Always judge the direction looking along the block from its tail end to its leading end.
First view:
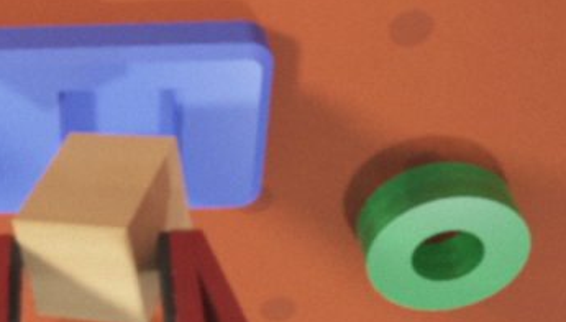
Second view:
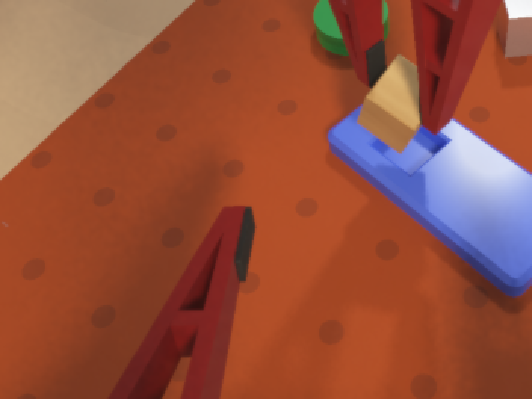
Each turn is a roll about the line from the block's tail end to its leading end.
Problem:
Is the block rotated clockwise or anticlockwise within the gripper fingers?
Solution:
anticlockwise

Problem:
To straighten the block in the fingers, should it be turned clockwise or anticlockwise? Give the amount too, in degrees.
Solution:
clockwise, 10°
